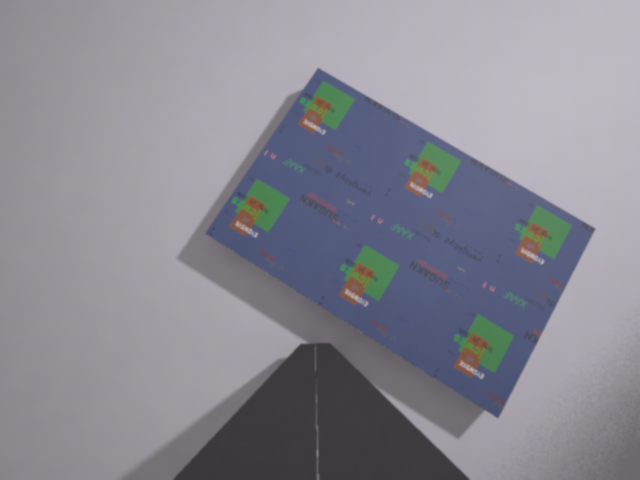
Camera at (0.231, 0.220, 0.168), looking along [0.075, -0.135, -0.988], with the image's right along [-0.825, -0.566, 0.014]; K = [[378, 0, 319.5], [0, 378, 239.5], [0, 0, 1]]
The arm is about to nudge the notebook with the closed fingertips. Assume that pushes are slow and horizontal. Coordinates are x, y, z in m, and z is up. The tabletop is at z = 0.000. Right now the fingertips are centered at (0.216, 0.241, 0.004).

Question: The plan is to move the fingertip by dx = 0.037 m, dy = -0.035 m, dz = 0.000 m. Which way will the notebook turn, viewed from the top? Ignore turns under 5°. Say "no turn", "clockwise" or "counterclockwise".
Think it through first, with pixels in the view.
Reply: The push goes from (315, 361) to (291, 243).
In the view, it goes mostly up.
The center of mass is at (398, 233).
The push's line passes left of the center of mass.
Pushing up, left of the center of mass, turns it clockwise.
Answer: clockwise

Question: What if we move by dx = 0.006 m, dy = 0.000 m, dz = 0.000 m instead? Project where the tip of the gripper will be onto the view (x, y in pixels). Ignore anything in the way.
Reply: (304, 353)
